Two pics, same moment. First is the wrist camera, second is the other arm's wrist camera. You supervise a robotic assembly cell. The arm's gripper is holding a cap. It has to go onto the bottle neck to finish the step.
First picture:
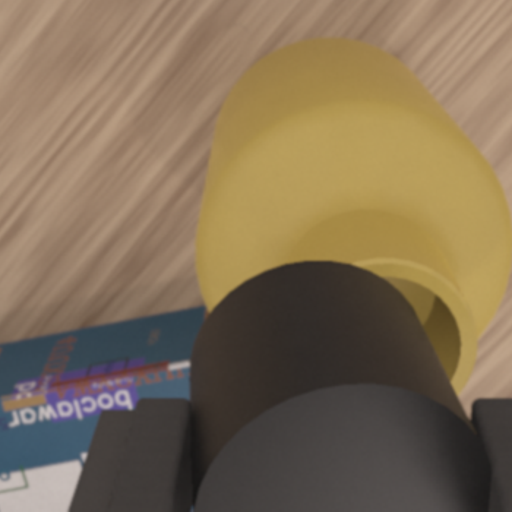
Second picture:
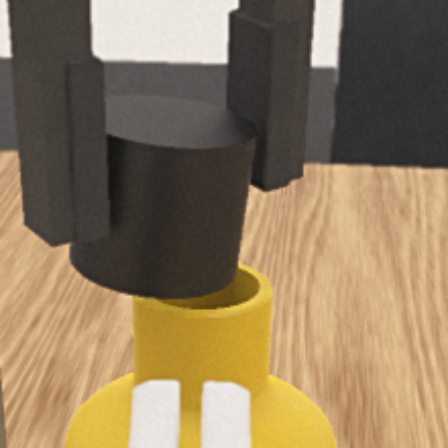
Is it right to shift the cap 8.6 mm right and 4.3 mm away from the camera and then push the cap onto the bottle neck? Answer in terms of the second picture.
Not yet. Swing the cap's rear end 6° left, pivoting on its leading end. Then make that move, and slide it straight on.
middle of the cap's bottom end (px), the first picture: (309, 366)
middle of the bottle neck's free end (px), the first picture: (381, 350)
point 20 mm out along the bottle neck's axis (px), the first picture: (405, 441)
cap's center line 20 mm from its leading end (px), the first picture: (337, 477)
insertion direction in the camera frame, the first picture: [-0.04, -0.28, 0.96]
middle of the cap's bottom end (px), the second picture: (153, 263)
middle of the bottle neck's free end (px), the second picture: (202, 284)
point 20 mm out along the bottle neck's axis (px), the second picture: (203, 177)
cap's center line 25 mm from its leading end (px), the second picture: (168, 121)
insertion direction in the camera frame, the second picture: [0.00, 0.89, 0.45]
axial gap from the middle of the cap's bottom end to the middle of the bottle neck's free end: 5.9 mm
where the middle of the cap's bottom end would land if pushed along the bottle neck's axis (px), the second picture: (153, 294)
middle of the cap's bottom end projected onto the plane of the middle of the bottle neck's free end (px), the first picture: (306, 343)
